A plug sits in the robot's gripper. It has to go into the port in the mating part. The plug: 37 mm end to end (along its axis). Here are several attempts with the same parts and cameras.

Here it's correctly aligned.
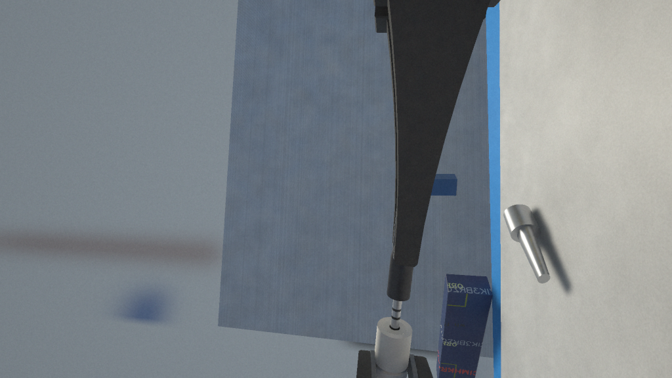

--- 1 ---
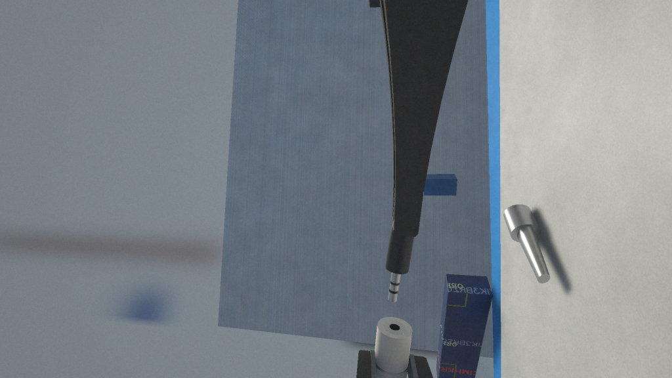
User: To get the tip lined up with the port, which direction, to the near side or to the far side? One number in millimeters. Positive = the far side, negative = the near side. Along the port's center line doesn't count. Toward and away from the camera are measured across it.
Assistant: -0.3
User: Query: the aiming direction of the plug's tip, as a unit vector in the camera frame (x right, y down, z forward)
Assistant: [-0.10, 0.97, 0.20]
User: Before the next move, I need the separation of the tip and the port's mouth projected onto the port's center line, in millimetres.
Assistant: 10.9 mm

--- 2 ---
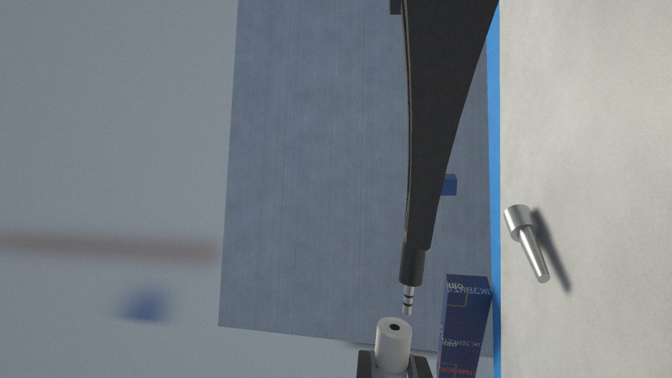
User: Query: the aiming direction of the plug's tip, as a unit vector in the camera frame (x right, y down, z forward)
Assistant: [-0.06, 0.98, 0.17]
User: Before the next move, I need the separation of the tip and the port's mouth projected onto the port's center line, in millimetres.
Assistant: 6.8 mm

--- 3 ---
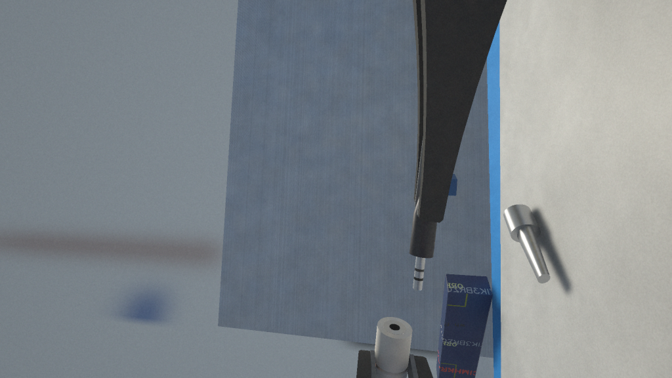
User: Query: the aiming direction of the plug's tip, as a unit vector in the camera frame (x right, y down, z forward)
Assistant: [-0.09, 0.99, 0.06]
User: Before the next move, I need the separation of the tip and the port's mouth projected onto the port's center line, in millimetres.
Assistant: 17.3 mm

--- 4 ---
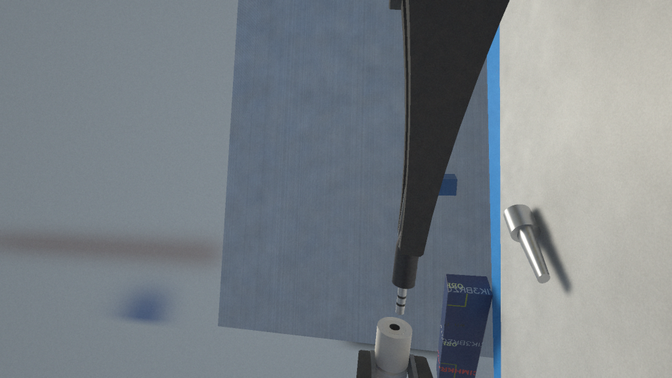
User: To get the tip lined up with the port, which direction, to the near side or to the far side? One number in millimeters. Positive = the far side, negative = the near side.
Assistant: -3.0
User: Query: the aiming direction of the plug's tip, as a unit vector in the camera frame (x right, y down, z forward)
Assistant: [-0.05, 0.97, 0.24]
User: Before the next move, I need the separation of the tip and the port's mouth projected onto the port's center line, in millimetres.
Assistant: 4.7 mm
